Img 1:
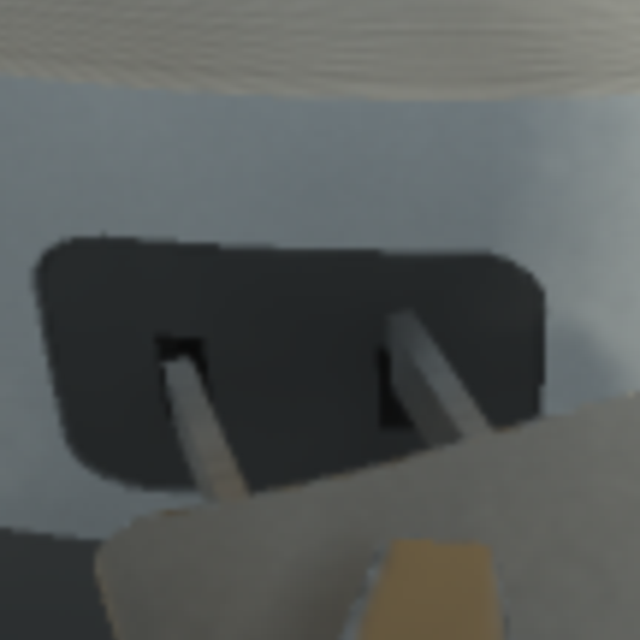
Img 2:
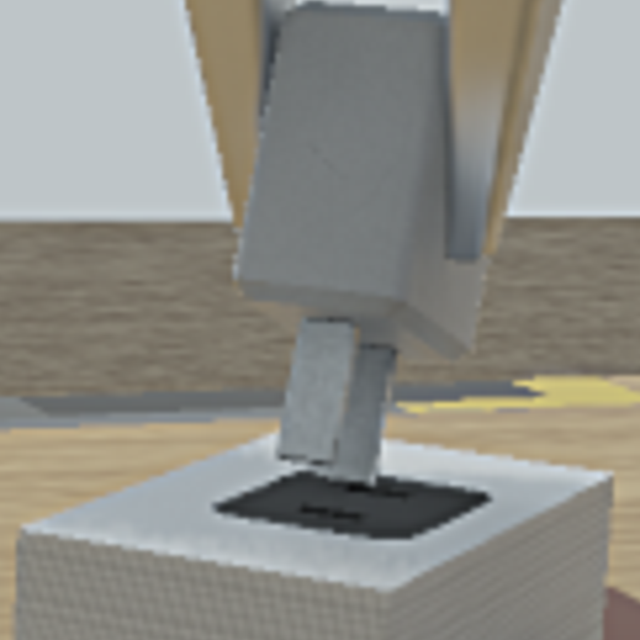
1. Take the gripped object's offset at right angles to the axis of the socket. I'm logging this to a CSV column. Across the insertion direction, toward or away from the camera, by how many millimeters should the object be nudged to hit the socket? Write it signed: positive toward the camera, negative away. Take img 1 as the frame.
-3.9
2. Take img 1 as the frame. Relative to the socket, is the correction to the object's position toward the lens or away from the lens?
Away from the lens
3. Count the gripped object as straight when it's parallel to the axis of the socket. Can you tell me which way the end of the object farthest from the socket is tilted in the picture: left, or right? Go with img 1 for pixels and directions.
Right
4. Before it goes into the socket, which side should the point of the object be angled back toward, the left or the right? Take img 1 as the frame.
It should be angled back toward the right.
